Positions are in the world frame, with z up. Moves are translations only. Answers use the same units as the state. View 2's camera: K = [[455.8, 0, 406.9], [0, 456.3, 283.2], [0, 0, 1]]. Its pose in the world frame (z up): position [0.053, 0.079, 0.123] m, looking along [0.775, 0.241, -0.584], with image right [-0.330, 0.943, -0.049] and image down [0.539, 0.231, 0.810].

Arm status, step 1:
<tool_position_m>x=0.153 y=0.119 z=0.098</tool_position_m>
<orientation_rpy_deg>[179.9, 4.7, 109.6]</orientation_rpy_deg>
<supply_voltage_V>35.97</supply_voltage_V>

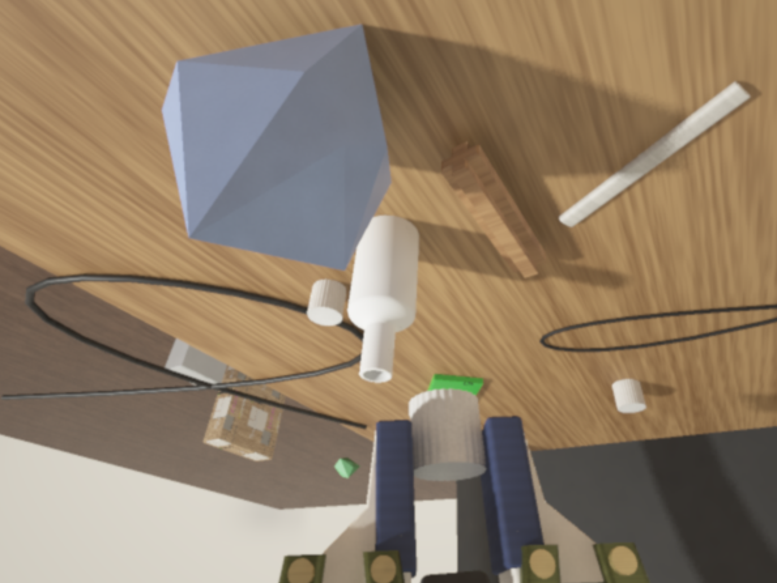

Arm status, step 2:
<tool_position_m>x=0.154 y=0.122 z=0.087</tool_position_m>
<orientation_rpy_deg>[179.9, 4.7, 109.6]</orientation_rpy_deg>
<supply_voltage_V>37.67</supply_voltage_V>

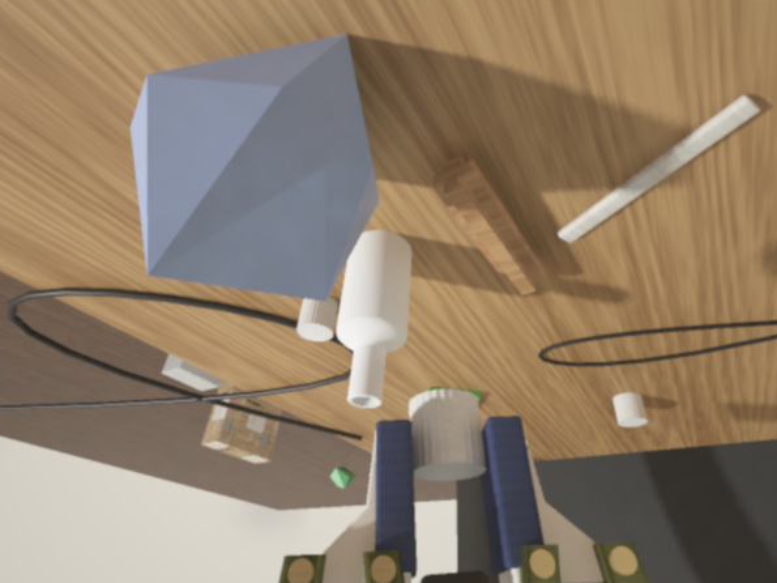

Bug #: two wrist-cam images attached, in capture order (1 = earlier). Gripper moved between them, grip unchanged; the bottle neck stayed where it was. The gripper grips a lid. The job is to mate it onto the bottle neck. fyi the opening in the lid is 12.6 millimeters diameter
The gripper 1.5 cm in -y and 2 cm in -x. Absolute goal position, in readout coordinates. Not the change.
x=0.134 y=0.107 z=0.087

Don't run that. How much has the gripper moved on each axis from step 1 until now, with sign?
x=0.001 y=0.003 z=-0.011

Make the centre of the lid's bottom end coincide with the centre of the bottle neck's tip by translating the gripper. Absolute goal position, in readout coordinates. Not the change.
x=0.197 y=0.112 z=0.073
